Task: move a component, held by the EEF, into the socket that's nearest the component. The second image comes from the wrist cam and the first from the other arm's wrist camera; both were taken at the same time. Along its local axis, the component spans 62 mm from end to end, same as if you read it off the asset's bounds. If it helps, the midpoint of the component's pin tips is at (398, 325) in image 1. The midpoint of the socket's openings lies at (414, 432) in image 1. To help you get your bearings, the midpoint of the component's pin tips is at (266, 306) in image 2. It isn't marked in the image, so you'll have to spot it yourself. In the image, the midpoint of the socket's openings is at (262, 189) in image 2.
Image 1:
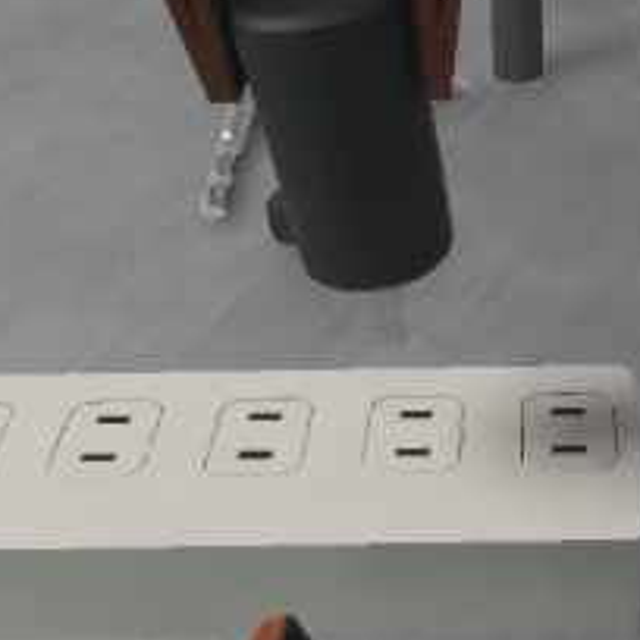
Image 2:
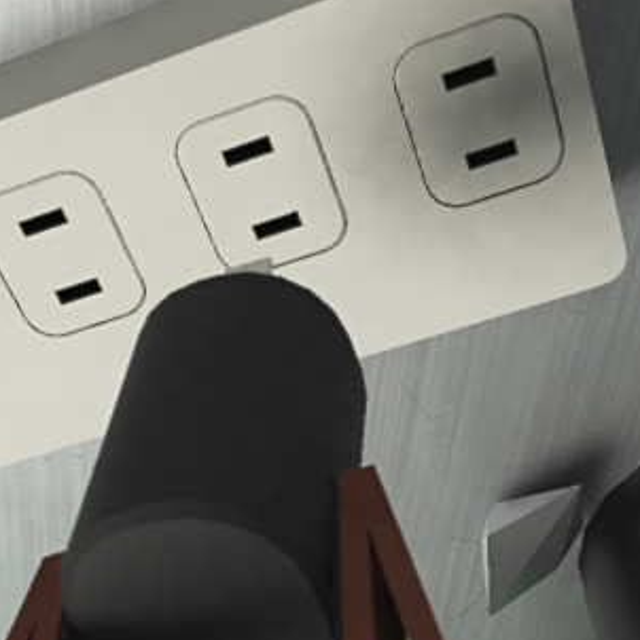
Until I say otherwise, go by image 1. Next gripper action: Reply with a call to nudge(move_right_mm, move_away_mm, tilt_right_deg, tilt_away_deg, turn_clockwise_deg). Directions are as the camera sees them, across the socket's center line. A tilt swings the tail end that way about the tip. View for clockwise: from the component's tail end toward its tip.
nudge(0.4, 3.2, 5, -1, 0)
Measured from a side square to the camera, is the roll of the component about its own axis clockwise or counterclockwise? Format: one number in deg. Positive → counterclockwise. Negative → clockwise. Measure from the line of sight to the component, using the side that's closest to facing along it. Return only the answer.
-12
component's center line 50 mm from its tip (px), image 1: (336, 61)
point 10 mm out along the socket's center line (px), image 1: (409, 396)
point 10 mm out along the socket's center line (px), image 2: (261, 219)
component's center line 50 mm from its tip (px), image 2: (216, 549)
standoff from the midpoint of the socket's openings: 2.99 cm
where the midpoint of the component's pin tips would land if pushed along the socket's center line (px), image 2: (270, 207)
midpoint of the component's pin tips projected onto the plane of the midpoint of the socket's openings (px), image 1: (413, 442)
